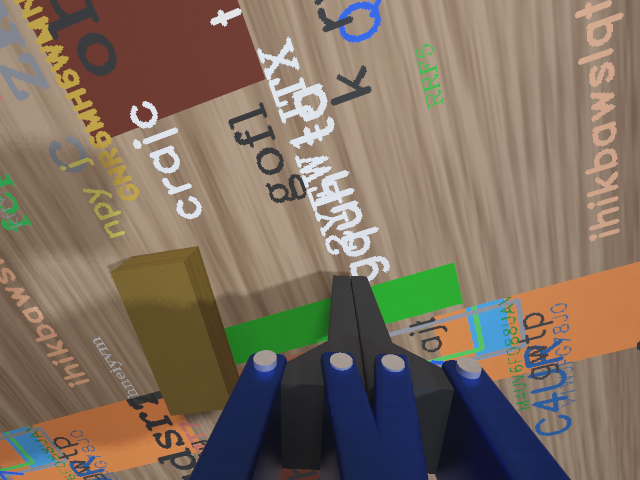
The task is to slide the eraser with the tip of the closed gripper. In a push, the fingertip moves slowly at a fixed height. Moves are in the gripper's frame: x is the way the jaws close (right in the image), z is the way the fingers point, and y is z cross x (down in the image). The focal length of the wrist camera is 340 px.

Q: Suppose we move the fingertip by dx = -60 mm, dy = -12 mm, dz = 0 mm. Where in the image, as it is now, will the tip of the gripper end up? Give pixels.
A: [166, 269]

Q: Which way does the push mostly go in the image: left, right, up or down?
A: left

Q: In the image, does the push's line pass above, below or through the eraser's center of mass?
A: Above it

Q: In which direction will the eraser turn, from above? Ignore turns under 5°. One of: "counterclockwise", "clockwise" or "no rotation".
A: counterclockwise
